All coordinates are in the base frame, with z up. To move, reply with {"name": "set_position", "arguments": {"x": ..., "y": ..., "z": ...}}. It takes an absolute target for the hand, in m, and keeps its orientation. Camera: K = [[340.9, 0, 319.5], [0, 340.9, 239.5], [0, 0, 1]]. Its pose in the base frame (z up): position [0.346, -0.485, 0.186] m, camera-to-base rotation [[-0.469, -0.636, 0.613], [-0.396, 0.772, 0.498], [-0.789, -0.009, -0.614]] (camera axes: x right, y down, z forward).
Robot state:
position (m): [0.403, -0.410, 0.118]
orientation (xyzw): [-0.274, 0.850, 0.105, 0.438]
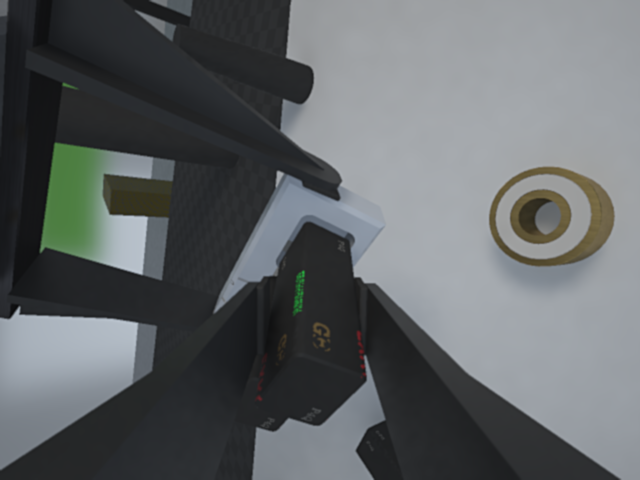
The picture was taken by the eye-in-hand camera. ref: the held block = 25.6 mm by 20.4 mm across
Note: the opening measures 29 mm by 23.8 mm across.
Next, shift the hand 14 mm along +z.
{"name": "set_position", "arguments": {"x": 0.403, "y": -0.410, "z": 0.132}}
